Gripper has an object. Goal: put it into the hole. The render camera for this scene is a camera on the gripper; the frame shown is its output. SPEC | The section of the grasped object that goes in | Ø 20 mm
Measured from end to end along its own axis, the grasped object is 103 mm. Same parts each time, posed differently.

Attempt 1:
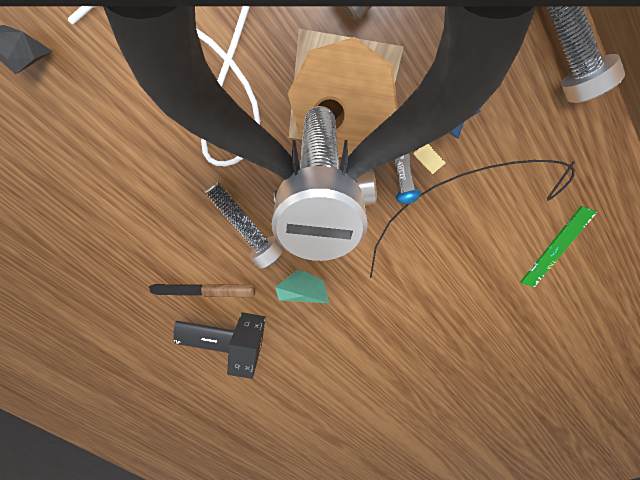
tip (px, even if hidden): (319, 121)
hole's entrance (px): (329, 115)
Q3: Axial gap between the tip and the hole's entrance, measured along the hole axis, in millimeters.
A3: Can't tell exactly from nearly end-on: probably 9 to 34 mm. A side view would settle it.

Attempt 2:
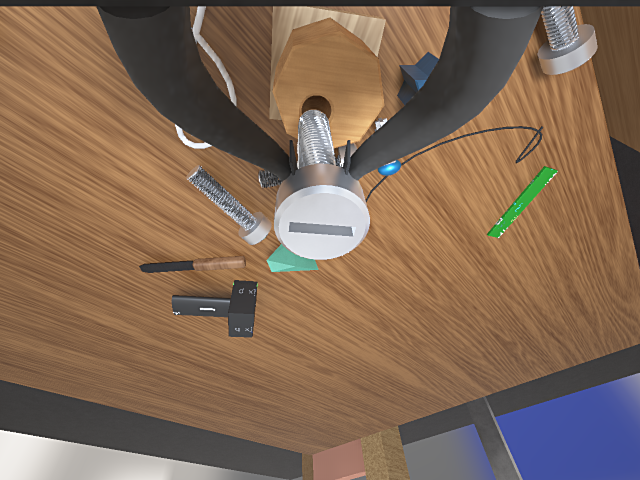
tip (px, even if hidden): (313, 124)
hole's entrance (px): (316, 112)
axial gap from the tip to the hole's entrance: 28.0 mm

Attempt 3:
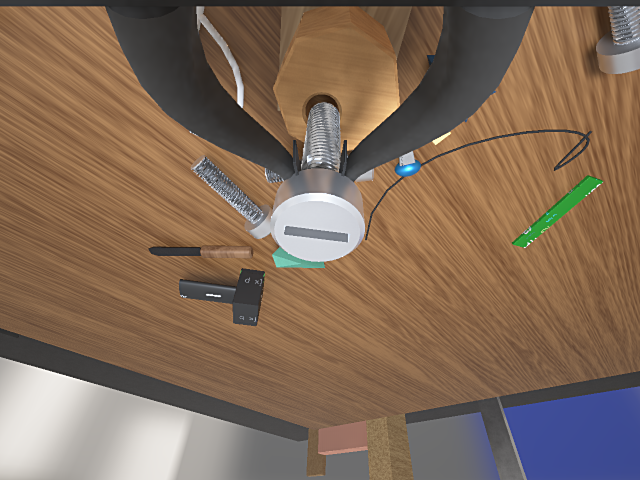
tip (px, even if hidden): (324, 117)
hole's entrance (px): (321, 113)
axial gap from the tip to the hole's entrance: 3.3 mm

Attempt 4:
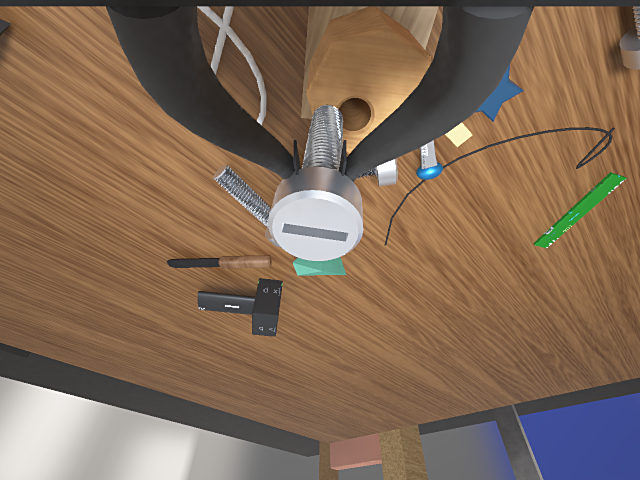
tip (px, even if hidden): (327, 119)
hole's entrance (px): (354, 116)
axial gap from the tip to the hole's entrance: 2.5 mm

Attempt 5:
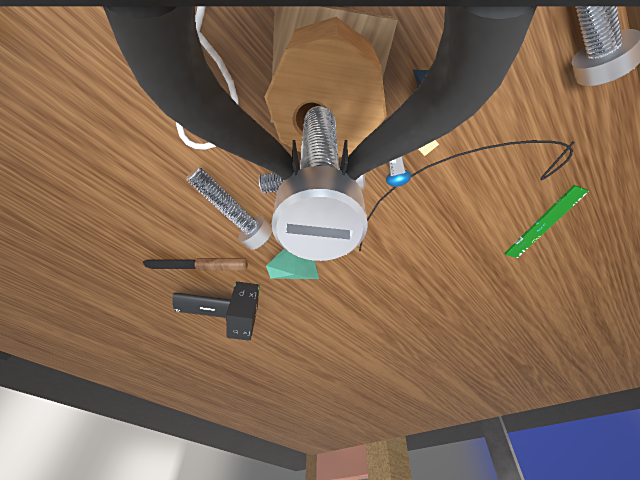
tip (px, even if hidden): (319, 121)
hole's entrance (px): (311, 120)
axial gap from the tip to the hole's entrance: 7.4 mm

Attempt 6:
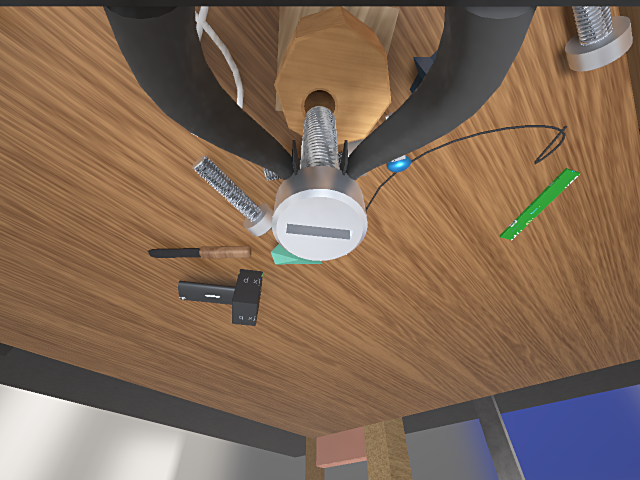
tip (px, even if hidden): (319, 121)
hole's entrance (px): (319, 107)
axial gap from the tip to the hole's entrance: 22.0 mm

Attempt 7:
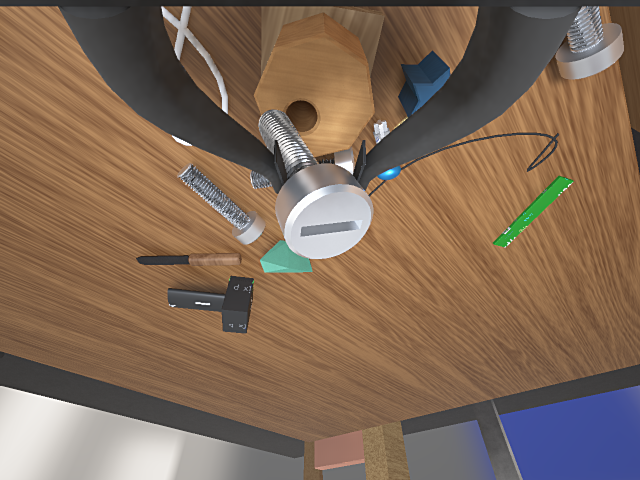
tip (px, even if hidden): (273, 124)
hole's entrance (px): (301, 117)
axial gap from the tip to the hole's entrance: 14.9 mm
